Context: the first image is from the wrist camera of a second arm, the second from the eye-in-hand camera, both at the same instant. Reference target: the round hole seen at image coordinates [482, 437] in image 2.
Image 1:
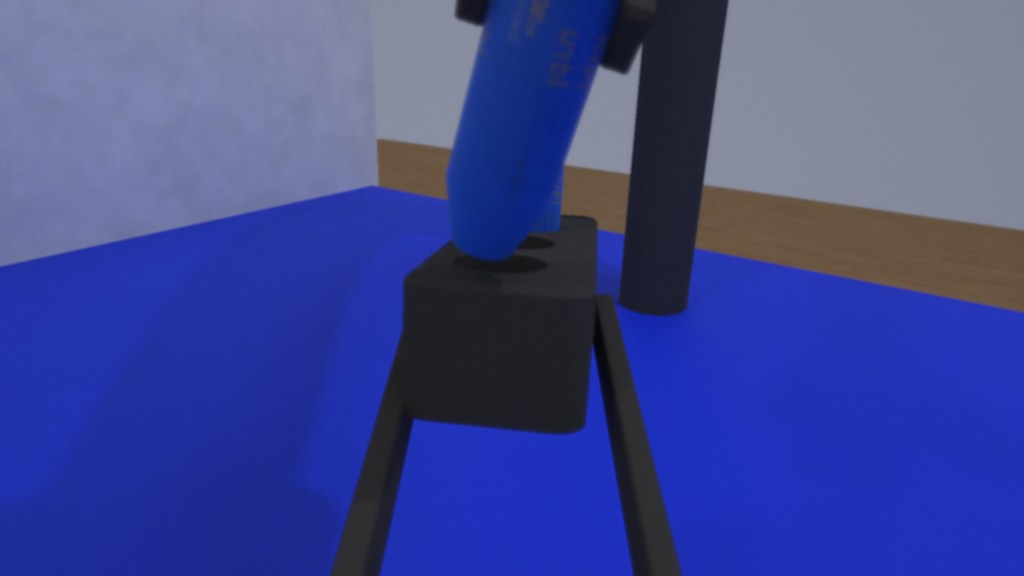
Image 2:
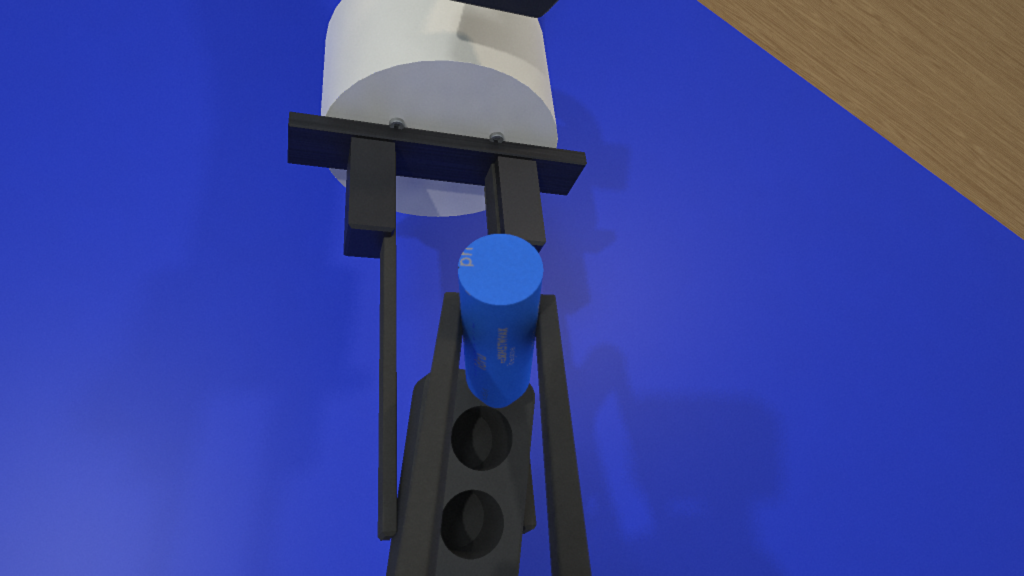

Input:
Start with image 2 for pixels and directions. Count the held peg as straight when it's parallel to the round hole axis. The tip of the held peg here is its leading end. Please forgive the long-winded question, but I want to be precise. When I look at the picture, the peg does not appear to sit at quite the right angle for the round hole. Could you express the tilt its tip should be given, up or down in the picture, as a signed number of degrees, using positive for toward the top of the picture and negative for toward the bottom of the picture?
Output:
+17°
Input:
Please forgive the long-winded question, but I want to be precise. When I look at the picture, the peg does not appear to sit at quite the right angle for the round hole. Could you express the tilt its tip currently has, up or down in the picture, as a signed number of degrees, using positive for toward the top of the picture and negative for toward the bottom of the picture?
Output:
-17°
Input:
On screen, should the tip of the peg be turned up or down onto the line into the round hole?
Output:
up
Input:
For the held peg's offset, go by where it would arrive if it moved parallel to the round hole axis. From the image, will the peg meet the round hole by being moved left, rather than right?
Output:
Yes
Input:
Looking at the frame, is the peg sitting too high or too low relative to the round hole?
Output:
Too high
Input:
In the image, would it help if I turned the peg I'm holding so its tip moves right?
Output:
No
